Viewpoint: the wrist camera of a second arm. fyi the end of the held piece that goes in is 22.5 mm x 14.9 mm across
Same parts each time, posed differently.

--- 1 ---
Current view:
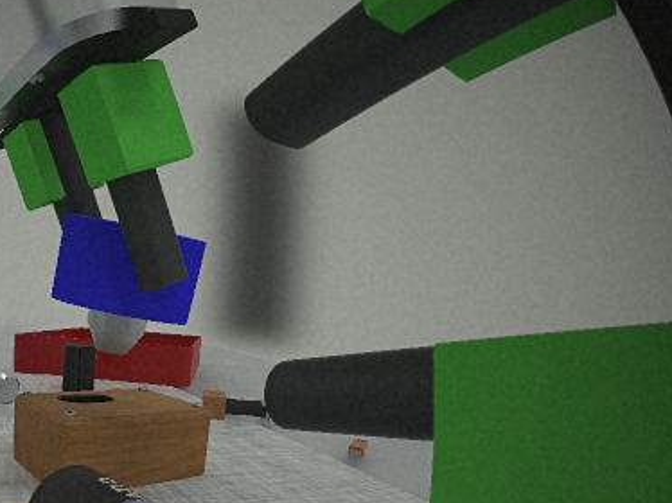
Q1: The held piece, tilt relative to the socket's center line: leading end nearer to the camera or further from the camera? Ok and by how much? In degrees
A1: 13° further

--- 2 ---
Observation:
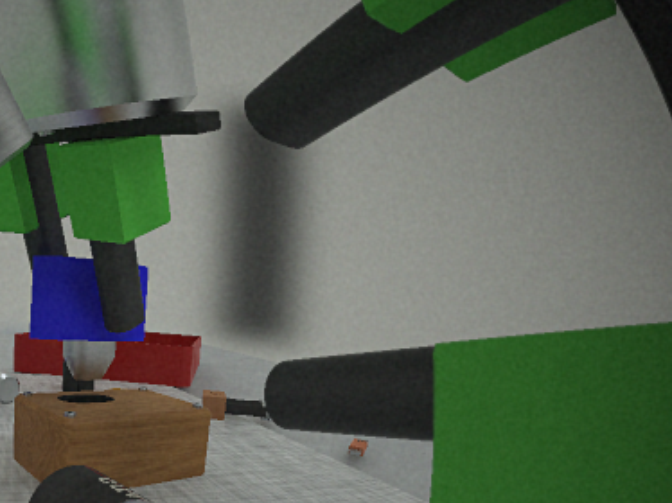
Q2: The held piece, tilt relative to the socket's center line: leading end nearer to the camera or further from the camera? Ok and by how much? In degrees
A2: 0°

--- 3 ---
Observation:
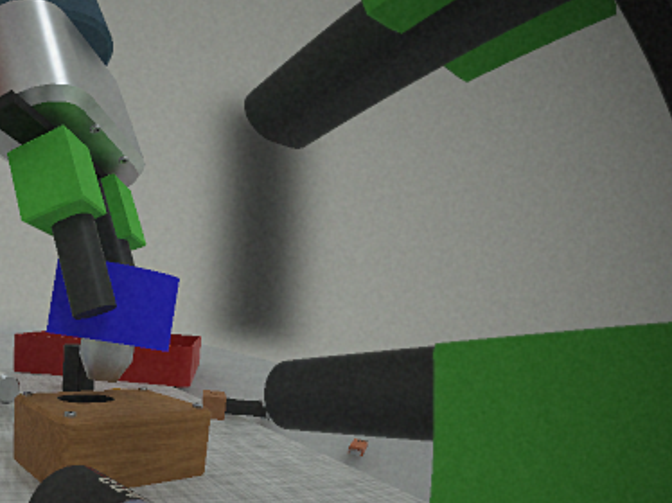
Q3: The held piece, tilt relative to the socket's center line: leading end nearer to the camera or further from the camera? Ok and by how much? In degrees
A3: 4° nearer
